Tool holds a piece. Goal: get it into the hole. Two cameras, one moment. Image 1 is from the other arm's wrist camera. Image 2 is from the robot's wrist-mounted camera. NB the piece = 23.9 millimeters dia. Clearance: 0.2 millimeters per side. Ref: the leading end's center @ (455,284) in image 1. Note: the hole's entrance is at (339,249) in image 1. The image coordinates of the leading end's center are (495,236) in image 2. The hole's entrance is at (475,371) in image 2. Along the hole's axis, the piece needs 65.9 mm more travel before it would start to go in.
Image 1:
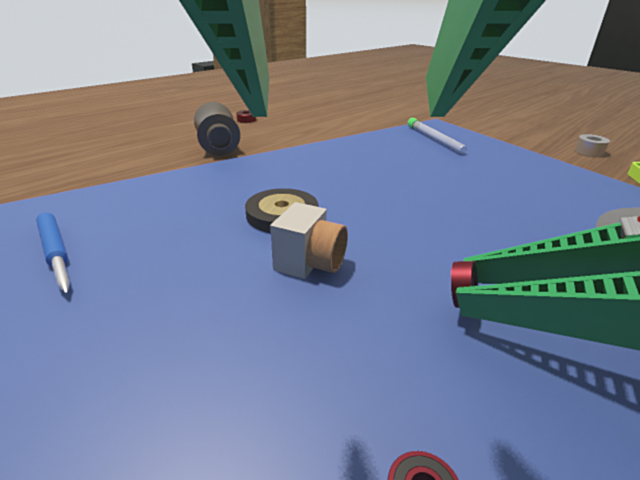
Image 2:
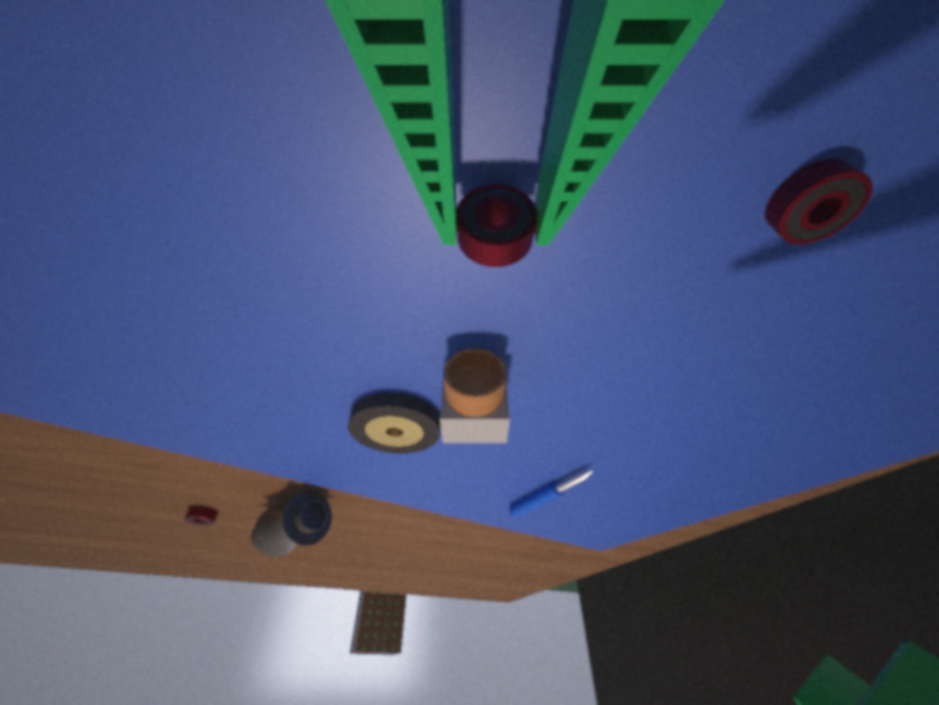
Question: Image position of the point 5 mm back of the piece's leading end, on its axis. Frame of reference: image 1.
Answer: (465,284)
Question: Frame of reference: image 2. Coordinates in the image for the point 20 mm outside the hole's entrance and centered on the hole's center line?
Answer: (475,339)
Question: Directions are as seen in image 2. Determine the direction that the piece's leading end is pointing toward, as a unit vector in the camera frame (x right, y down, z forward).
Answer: [0.00, 0.40, 0.92]
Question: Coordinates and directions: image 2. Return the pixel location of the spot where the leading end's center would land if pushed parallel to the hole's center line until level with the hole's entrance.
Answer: (487,370)
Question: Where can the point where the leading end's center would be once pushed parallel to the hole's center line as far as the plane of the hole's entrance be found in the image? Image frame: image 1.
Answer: (336,254)
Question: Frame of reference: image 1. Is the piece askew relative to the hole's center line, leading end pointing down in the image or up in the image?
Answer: down
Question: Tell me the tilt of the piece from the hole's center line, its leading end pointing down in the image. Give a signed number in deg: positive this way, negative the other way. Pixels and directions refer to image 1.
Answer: 14.7
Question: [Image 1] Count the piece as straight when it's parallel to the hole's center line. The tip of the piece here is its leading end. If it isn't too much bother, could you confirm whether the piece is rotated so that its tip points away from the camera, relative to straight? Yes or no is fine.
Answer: Yes
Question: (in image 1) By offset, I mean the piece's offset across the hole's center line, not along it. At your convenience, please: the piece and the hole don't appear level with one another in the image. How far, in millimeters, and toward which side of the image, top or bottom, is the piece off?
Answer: Toward the bottom, 3.3 mm
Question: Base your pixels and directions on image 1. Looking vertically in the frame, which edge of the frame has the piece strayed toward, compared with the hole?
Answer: The bottom edge
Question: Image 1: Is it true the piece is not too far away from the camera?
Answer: Yes
